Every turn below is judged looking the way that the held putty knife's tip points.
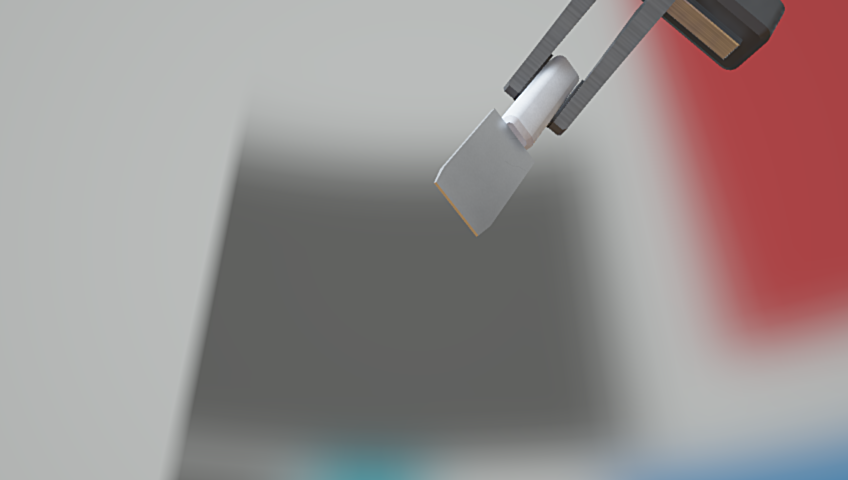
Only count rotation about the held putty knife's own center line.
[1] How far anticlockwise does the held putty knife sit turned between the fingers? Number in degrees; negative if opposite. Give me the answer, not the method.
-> +15
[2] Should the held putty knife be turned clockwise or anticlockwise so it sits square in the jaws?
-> Clockwise
